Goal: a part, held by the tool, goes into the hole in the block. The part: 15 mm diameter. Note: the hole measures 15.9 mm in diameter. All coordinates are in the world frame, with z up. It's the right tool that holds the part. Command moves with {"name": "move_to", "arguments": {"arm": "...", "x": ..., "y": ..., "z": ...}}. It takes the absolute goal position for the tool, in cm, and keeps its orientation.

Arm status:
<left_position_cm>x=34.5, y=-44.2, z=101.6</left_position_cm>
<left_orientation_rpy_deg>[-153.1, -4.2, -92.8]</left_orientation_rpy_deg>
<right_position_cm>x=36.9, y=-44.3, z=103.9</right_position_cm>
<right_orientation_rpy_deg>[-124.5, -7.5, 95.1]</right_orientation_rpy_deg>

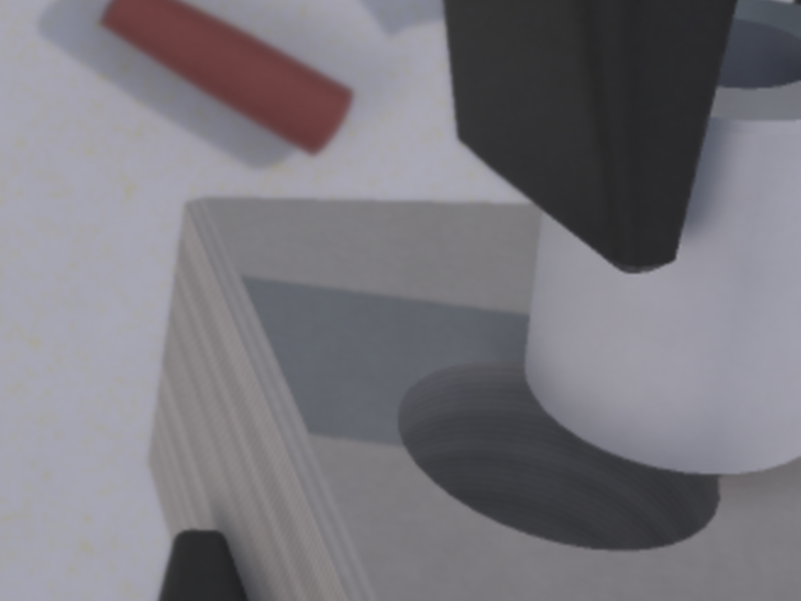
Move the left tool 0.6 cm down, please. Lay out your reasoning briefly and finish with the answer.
Now at x=34.5, y=-44.2, z=101.6
Move by x=0.0, y=0.0, z=-0.6
x: 34.5 + 0.0 = 34.5
y: -44.2 + 0.0 = -44.2
z: 101.6 - 0.6 = 101.0
Final answer: {"name": "move_to", "arguments": {"arm": "left", "x": 34.5, "y": -44.2, "z": 101.0}}
